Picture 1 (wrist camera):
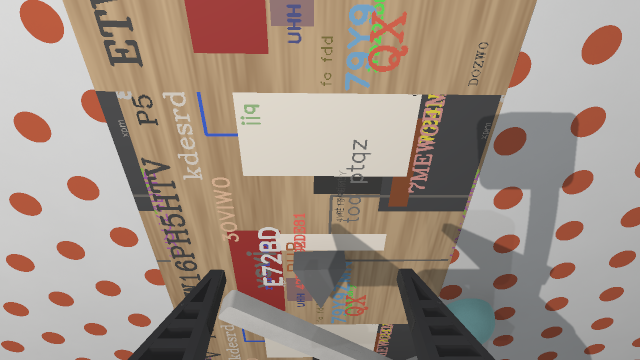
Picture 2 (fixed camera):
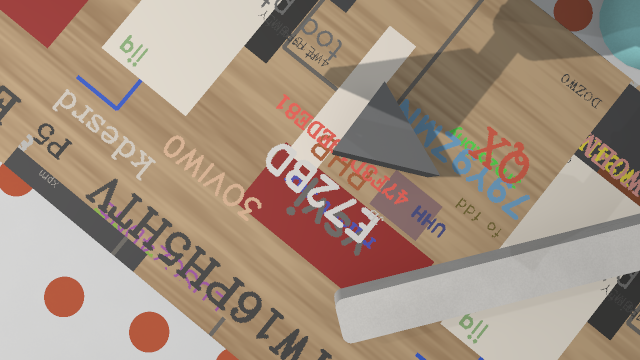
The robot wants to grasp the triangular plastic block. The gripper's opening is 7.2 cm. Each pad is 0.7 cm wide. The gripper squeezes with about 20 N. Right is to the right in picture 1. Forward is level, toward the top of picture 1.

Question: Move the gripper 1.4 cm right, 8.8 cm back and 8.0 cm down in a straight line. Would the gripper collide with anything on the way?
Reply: No.
